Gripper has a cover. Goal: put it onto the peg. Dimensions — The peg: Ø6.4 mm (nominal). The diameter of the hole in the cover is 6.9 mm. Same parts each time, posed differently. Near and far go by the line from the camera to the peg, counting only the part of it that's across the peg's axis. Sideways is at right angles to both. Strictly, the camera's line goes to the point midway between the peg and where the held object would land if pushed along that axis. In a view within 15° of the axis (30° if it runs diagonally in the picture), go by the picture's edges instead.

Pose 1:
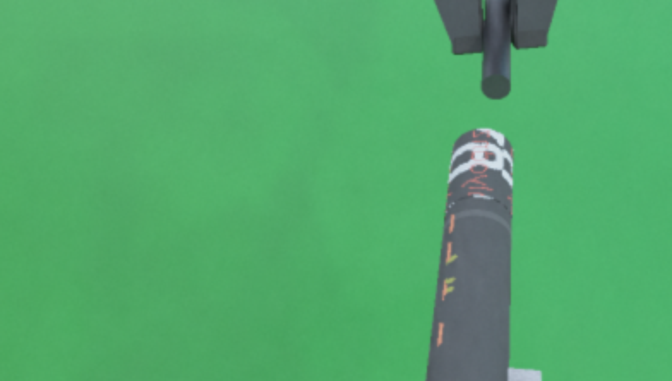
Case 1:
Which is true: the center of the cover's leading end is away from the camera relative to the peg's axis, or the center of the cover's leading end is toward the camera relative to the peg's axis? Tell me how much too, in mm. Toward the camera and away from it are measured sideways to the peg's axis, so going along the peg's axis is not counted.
2.8 mm toward

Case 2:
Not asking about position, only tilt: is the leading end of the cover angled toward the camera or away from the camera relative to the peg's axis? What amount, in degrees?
0°

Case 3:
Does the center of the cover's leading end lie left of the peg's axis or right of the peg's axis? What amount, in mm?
2.3 mm left

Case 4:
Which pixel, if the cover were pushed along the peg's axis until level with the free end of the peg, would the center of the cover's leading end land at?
(485, 76)

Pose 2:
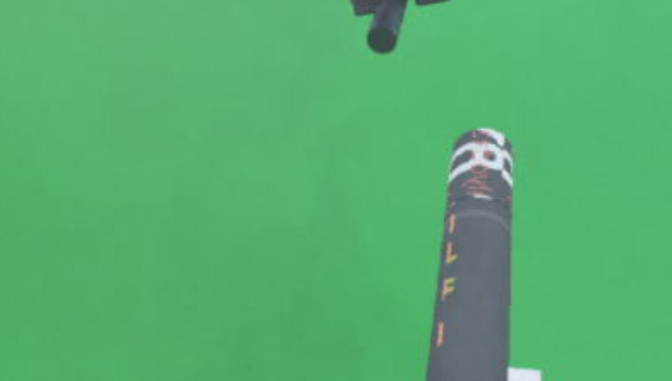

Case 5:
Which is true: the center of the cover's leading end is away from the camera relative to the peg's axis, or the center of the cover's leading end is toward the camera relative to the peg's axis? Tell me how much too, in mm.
3.7 mm away

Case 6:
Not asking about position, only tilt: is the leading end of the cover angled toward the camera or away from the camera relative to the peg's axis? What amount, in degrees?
0°

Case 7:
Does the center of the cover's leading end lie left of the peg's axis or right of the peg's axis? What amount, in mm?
23.2 mm right

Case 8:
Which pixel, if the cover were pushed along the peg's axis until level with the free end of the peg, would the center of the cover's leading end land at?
(487, 74)

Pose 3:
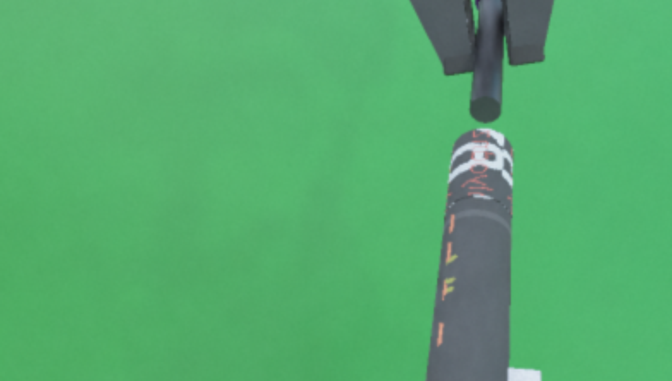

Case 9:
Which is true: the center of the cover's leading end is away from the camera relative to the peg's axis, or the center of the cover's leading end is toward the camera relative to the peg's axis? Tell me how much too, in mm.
0.0 mm

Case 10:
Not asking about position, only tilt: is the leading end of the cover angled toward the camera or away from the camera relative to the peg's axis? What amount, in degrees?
0°

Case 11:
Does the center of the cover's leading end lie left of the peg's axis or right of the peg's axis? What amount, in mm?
0.0 mm

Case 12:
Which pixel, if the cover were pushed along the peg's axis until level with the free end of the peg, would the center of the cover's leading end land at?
(485, 110)

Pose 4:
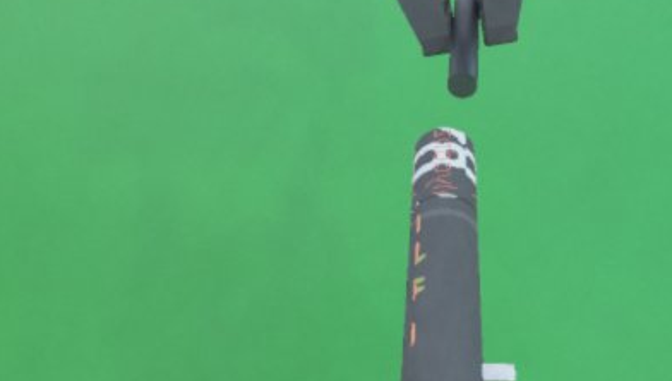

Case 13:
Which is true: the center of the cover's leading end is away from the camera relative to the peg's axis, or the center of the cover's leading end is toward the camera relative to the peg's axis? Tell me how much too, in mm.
0.9 mm toward

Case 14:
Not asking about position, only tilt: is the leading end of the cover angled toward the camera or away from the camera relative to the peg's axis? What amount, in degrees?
0°

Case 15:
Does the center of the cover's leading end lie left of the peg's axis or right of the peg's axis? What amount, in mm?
2.6 mm left

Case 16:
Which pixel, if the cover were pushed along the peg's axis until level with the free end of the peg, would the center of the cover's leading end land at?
(450, 81)

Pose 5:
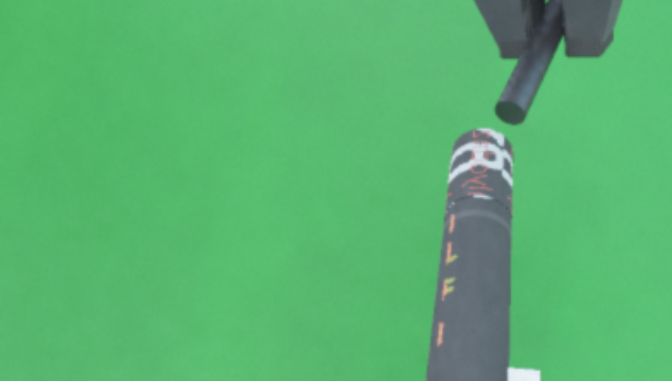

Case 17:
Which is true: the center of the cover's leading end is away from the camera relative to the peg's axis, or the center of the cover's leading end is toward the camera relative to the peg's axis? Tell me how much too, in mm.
2.5 mm toward

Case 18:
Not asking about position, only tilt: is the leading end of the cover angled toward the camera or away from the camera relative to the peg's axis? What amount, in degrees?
16° away

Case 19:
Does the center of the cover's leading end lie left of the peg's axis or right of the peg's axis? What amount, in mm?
1.4 mm left

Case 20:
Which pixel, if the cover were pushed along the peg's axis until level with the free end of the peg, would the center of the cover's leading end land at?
(507, 102)

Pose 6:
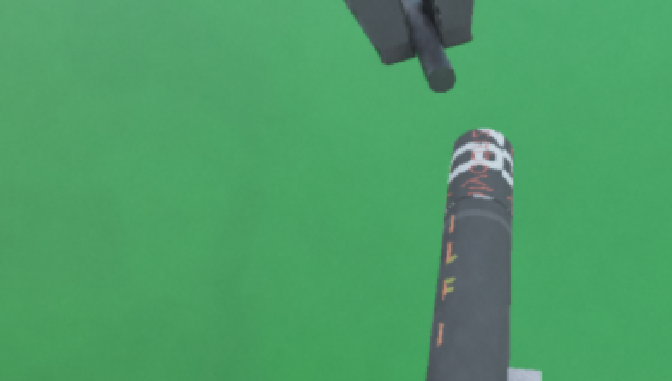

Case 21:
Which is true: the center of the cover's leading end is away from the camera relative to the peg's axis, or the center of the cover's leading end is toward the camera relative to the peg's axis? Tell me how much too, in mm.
0.3 mm toward

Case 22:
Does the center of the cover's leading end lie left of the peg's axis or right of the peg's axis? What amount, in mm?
1.8 mm right

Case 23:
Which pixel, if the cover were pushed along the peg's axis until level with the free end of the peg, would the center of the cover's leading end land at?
(448, 75)

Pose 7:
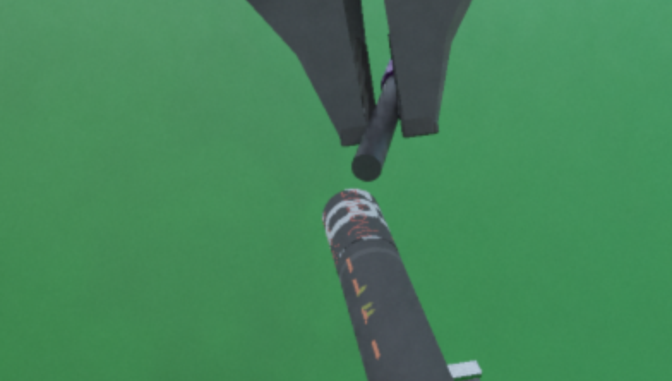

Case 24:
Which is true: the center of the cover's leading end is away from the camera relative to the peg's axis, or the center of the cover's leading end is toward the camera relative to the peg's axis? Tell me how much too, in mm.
4.0 mm away

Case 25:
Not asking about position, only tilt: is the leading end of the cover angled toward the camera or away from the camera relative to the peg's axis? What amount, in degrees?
9° away

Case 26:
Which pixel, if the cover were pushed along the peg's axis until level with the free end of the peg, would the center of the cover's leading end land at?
(361, 184)

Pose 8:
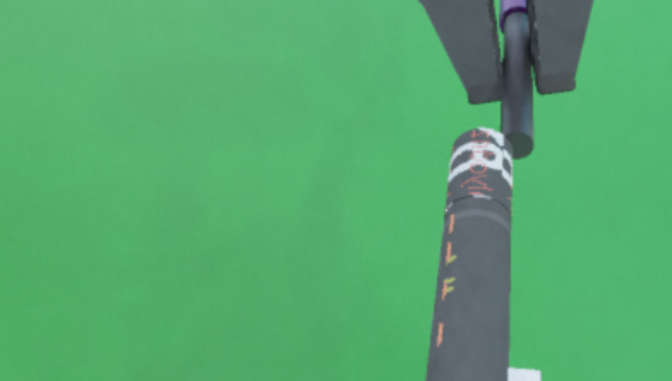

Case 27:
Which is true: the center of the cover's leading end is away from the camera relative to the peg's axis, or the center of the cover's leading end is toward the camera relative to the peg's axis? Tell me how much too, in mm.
0.3 mm toward

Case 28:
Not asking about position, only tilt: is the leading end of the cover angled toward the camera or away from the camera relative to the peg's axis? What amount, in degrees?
0°

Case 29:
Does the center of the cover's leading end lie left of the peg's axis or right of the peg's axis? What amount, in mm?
6.3 mm left

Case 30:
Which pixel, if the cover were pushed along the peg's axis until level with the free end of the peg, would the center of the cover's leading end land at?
(482, 143)
